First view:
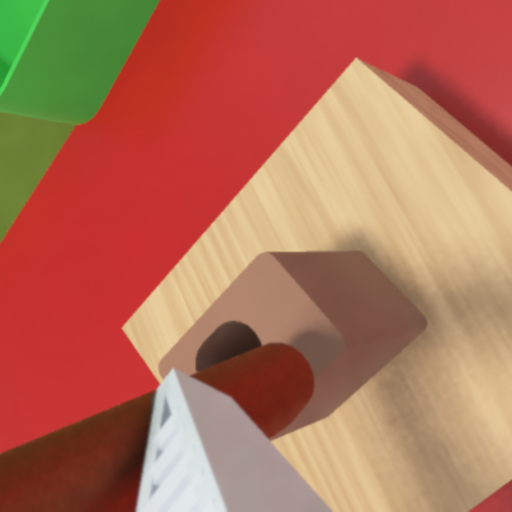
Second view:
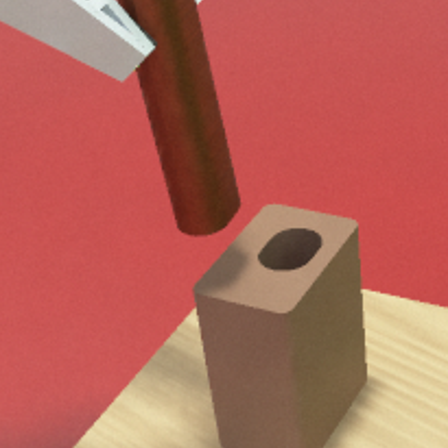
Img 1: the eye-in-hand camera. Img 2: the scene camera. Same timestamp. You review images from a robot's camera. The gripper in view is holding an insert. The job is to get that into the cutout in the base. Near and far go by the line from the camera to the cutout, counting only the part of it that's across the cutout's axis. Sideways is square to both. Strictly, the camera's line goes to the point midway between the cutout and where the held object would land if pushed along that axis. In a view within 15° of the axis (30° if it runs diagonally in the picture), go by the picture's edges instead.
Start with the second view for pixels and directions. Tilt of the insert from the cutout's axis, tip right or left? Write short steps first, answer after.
Tip at (210, 217)
50 mm back along its center line: (168, 45)
If it were straight, that would be at (183, 47)
The difference has a component of 15.3 px left
At about 4.04 px/mm, that's 15.3 / 4.04 = 3.8 mm
Its back end leans asin(3.8 / 50) = 4° that way, so its tip points right
Final answer: Right

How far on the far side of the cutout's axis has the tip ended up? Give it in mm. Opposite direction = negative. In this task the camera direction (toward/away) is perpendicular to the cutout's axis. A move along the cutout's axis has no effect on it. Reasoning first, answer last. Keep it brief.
The second view: tip at (210, 217), cutout at (290, 249)
The first view: tip at (274, 386), cutout at (228, 359)
Let g be the gap along the axis, d the offset away from the second view's camera, and s the offset to the right in the second view
s ≈ -21.1 mm
In the second view it looks 11.0 mm out along the axis: 0.82 g + 0.56 d + 0.02 s = 11.0
In the first view it looks 7.7 mm across the axis (down is positive): 0.86 d - 0.5 s = 7.7
Solving: g = 16.2 mm, d = -3.3 mm
Final answer: -3.3

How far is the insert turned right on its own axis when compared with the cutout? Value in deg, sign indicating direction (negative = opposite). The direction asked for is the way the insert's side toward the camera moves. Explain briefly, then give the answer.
Across its tip, its midline runs from (188, 216) to (232, 218)
Matched to the cutout, that would run from (189, 214) to (231, 219)
So it's rolled about 6° right
Final answer: 6

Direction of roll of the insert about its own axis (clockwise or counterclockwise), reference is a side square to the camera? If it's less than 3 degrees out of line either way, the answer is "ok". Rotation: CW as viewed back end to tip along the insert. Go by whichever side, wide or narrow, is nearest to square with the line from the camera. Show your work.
Across its tip, its midline runs from (188, 216) to (232, 218)
Square to the camera, that would run from (186, 222) to (233, 211)
So it's rolled about 31° clockwise
Final answer: Clockwise

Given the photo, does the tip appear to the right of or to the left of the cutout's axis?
Left

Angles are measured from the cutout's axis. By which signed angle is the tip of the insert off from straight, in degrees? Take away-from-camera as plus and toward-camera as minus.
-3°

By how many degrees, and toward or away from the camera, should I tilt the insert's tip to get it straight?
3 degrees, away from the camera.
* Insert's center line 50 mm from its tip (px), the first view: (151, 451)
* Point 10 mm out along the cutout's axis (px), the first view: (207, 364)
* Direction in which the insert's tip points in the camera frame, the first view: [0.59, 0.01, 0.80]
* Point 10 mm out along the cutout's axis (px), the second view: (287, 219)
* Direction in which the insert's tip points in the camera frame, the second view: [0.16, 0.77, 0.62]
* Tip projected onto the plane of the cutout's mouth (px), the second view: (217, 265)
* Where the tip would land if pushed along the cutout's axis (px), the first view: (306, 376)

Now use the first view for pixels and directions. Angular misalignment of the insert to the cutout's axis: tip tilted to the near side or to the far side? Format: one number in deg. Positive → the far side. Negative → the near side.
2

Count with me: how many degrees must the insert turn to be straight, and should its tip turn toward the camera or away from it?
2 degrees, toward the camera.

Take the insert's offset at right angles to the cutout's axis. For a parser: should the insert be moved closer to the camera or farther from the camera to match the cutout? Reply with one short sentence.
It should be moved farther from the camera.

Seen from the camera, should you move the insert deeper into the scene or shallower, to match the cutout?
Deeper
